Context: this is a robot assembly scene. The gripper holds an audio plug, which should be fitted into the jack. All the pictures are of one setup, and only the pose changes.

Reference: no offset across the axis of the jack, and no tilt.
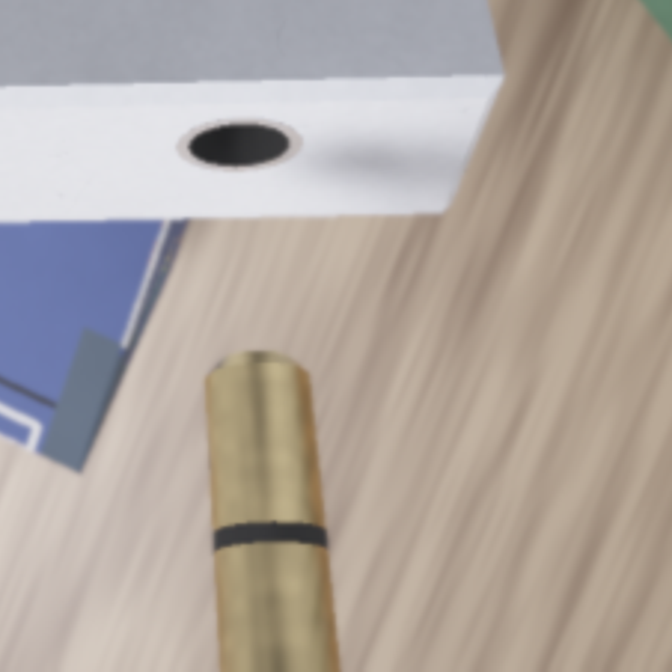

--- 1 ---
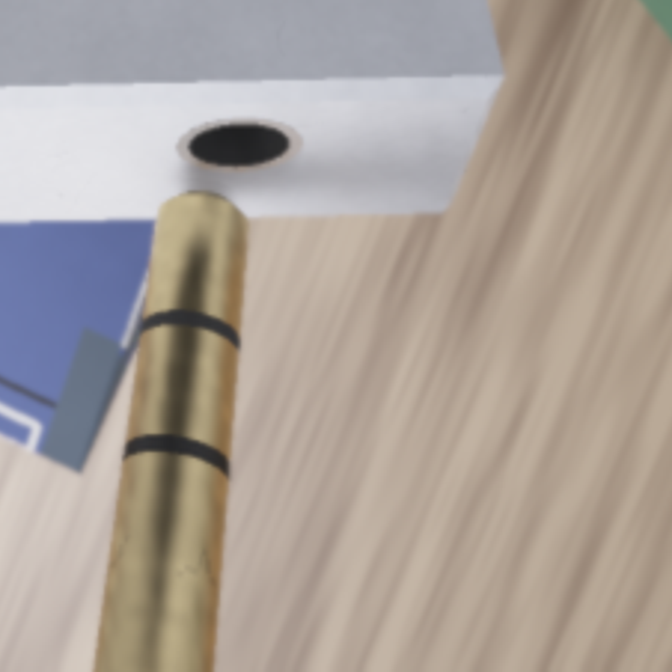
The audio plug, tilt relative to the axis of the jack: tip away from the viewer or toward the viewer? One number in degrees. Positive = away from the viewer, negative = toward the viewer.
10

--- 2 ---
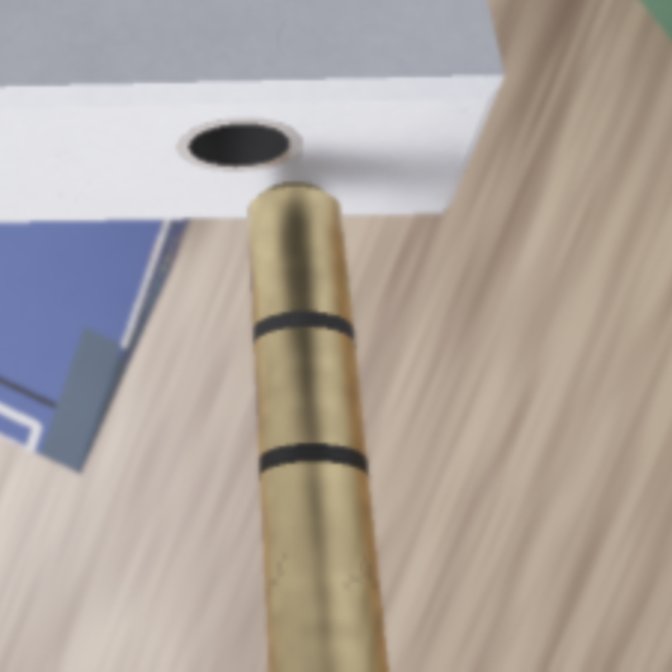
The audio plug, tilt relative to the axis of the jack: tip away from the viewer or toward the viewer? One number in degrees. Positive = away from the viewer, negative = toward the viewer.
4

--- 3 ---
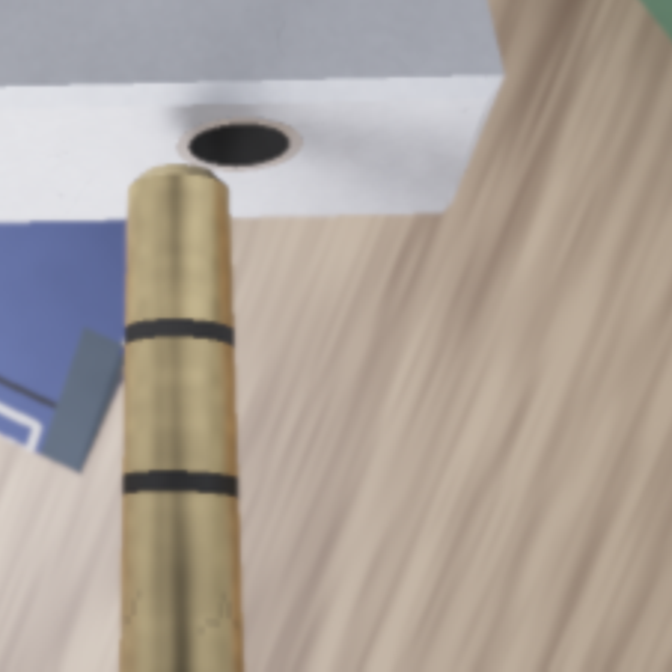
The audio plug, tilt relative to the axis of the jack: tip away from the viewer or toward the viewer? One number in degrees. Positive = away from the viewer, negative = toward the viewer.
-6

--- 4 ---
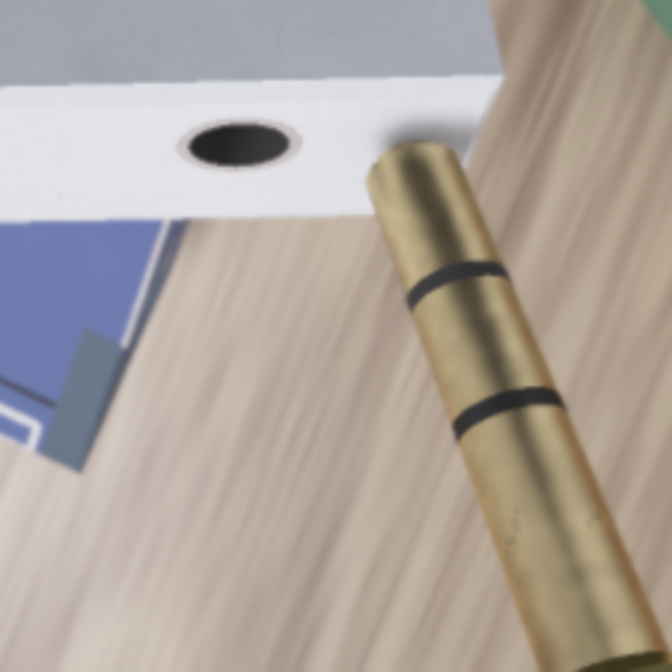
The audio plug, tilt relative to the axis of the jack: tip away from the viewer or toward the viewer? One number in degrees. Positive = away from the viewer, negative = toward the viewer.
7

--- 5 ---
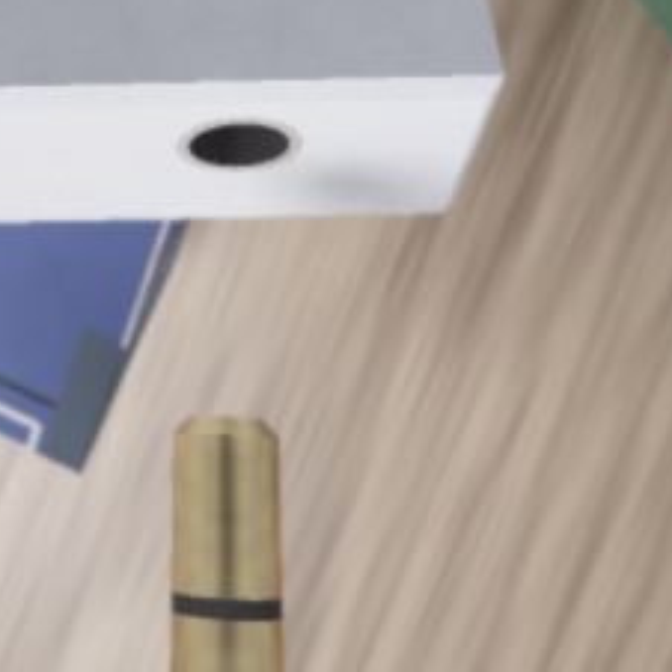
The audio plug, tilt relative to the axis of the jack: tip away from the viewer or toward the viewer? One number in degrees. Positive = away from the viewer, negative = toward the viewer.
-12

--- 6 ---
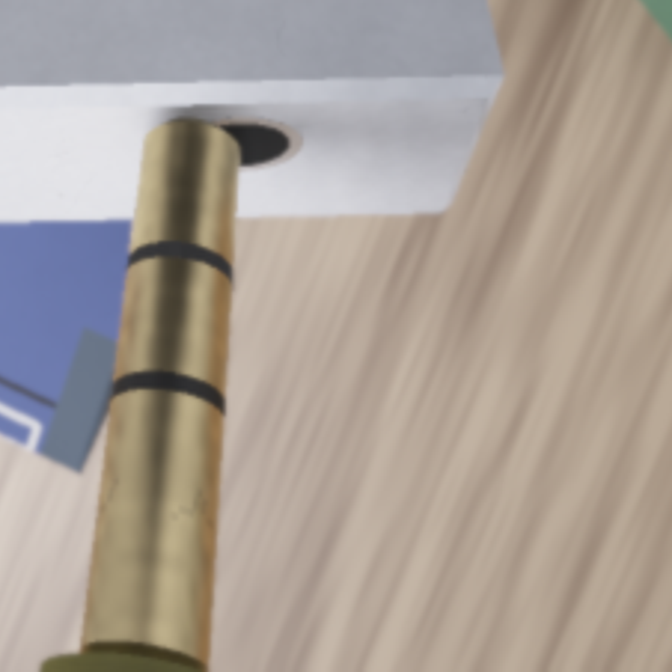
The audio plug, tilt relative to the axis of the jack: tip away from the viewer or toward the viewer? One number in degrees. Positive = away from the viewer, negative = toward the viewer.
8

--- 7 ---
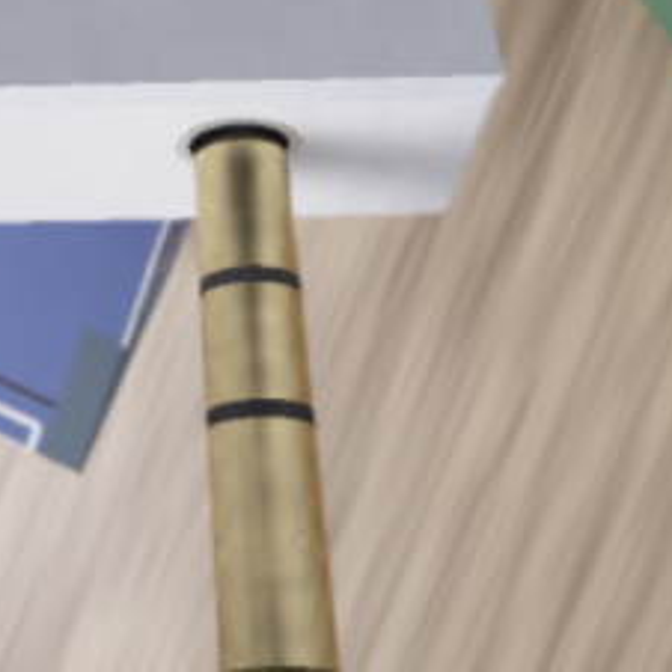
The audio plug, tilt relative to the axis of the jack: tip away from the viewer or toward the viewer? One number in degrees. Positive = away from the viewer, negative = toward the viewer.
0
